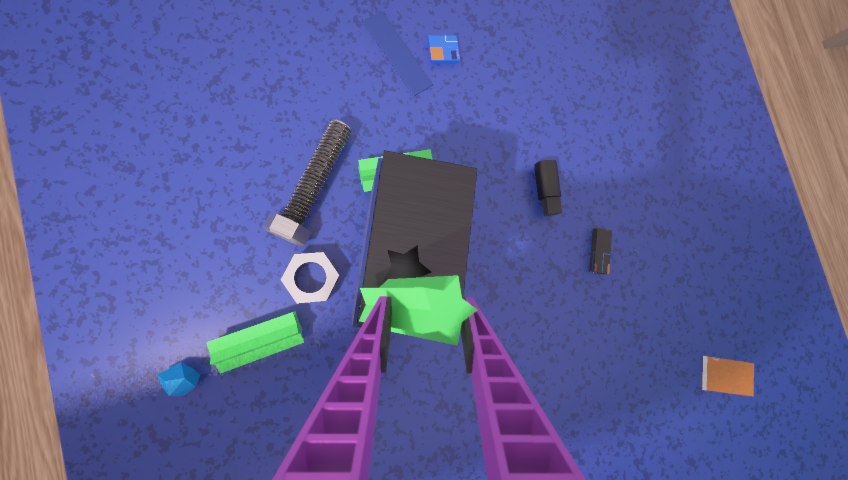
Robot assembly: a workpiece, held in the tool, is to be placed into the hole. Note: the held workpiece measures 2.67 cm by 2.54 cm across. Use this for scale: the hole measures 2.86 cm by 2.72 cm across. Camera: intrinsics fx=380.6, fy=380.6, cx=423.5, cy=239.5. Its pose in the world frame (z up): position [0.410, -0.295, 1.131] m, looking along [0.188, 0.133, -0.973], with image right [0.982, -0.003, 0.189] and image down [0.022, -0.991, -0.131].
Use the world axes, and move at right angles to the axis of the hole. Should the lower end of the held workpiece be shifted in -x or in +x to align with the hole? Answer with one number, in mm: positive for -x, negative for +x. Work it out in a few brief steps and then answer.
Move right ≈ 15.2 mm, along [1.00, 0.00, 0.00]
Move down in the image ≈ -19.6 mm, along [0.00, -1.00, 0.00]
x: 15.2 × 1.0 + -19.6 × 0.0 = 15.2 mm
Answer: -15.2
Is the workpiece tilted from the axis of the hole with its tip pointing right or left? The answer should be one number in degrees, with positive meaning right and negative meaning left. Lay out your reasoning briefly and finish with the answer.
Tip at (379, 304)
50 mm back along its center line: (430, 308)
If it were straight, that would be at (389, 308)
The difference has a component of 41.9 px right
At about 2.46 px/mm, that's 41.9 / 2.46 = 17.0 mm
Its back end leans asin(17.0 / 50) = 20° that way, so its tip points left
Answer: -20
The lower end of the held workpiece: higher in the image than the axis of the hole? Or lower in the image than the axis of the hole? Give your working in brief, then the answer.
Tip at (379, 304), hole at (406, 268)
Gap along the axis ≈ 10.0 mm
Pushed straight in, it lands at (378, 304)
Its miss has a component of 35.6 px down in the image
Scale that way ≈ 1.82 px/mm
Offset = 35.6 / 1.82 = 19.6 mm
Answer: lower
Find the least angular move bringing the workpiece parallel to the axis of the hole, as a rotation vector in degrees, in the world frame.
[0, -20, 0]
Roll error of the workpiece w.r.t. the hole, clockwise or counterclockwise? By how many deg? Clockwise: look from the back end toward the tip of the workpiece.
counterclockwise, 6°
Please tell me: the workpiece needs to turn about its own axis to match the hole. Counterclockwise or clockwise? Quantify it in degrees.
clockwise, 6°
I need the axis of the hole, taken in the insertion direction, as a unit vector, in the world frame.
[0.00, 0.00, -1.00]
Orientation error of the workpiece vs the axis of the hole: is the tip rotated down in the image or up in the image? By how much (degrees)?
0°
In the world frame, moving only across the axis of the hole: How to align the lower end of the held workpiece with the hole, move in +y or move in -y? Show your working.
Move right ≈ 15.2 mm, along [1.00, 0.00, 0.00]
Move down in the image ≈ -19.6 mm, along [0.00, -1.00, 0.00]
y: 15.2 × 0.0 + -19.6 × -1.0 = 19.6 mm
Answer: +y
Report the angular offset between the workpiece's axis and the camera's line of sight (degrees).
24°
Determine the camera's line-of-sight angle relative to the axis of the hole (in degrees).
9°
